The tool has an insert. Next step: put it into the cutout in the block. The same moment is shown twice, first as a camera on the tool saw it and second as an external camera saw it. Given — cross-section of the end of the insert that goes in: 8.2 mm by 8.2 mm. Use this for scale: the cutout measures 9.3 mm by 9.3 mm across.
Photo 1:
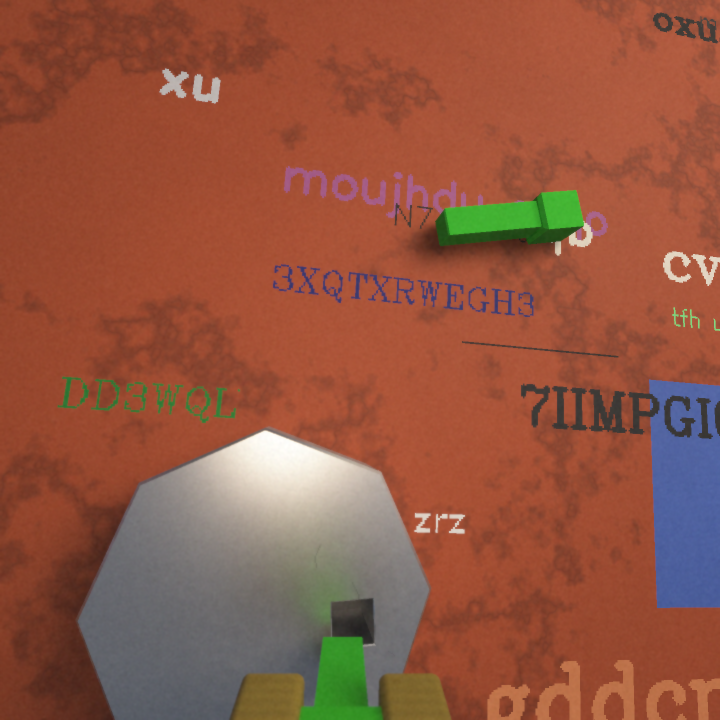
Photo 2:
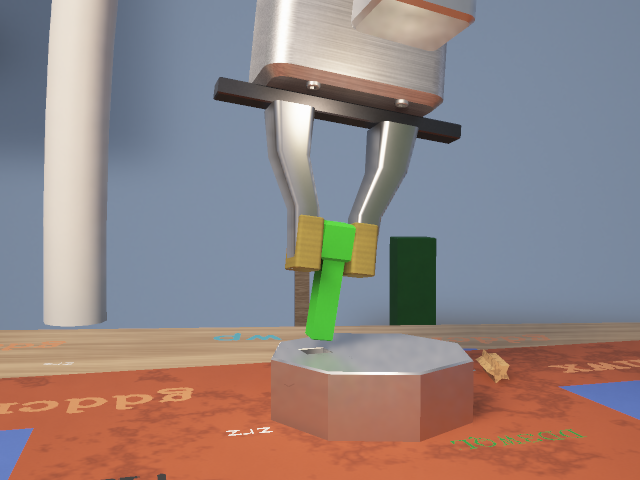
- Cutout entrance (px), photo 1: (353, 623)
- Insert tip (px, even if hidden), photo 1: (342, 658)
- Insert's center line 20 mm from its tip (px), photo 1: (341, 711)
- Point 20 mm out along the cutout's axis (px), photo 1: (369, 675)
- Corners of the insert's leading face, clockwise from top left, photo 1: (325, 638), (360, 638), (359, 678), (324, 678)
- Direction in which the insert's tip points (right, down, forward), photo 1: [-0.03, 0.22, 0.97]
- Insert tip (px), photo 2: (318, 337)
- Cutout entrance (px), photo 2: (315, 350)
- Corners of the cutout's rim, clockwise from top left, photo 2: (299, 349), (323, 347), (332, 352), (307, 354)
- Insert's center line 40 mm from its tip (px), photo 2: (334, 231)
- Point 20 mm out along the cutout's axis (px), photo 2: (315, 295)
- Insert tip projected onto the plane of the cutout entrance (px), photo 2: (318, 347)
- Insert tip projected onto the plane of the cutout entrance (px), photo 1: (340, 649)

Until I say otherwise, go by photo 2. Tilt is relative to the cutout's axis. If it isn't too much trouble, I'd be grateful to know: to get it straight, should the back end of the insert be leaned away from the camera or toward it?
Away

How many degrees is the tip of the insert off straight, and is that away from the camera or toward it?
2.3°, away from the camera

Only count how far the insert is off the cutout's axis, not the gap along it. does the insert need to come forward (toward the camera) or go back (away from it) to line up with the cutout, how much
forward, 5.6 mm

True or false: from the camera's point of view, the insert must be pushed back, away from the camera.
False

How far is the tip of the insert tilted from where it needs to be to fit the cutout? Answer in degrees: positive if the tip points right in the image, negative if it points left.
-8.7°

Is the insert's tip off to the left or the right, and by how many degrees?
The left, 8.7°
